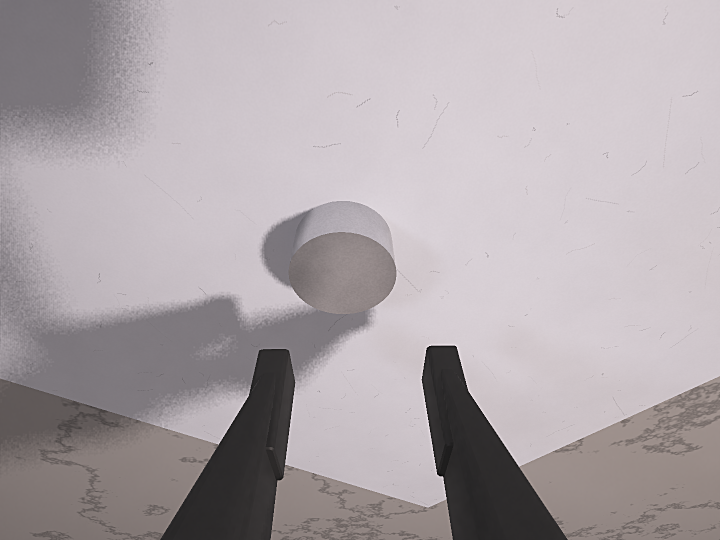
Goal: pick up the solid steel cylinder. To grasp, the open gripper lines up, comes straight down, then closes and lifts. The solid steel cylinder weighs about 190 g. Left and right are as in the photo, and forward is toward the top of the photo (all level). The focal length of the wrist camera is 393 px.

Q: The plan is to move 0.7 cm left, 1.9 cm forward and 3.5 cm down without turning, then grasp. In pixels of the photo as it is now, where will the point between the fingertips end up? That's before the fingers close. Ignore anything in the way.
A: (339, 262)

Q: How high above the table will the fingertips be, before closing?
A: 0.7 cm

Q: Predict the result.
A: It's held firmly, and lifts cleanly.

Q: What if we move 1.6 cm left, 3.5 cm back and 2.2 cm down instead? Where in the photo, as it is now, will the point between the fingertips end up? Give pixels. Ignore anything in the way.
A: (322, 372)

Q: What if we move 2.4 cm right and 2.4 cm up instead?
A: (435, 428)
